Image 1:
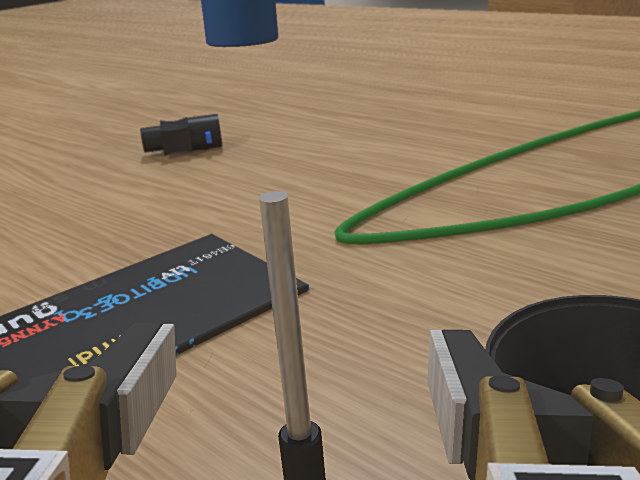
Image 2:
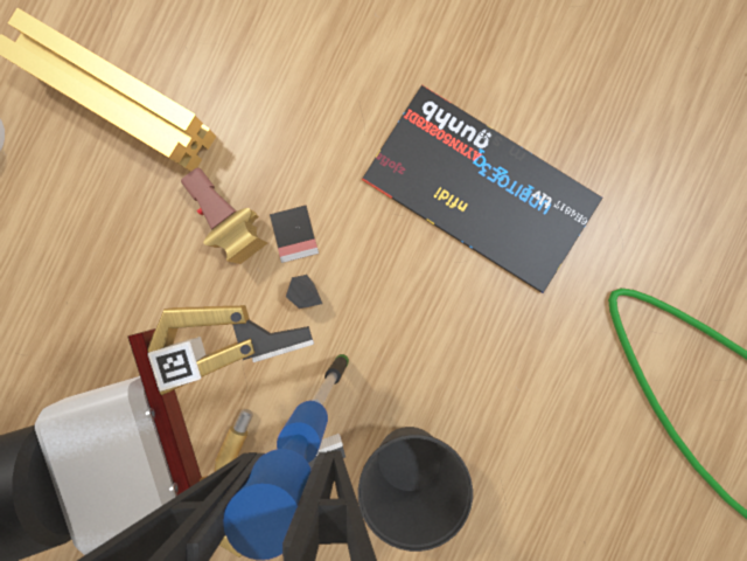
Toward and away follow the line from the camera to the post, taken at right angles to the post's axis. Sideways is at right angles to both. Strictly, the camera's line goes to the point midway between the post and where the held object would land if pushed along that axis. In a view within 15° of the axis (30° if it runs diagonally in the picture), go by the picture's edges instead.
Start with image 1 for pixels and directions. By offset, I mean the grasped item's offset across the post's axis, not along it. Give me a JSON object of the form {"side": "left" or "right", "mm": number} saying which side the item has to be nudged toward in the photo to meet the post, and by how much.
{"side": "right", "mm": 2}
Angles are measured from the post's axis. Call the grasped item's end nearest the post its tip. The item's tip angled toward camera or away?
toward
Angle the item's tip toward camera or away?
away
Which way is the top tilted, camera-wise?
Away from the camera.
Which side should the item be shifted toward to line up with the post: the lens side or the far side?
the lens side
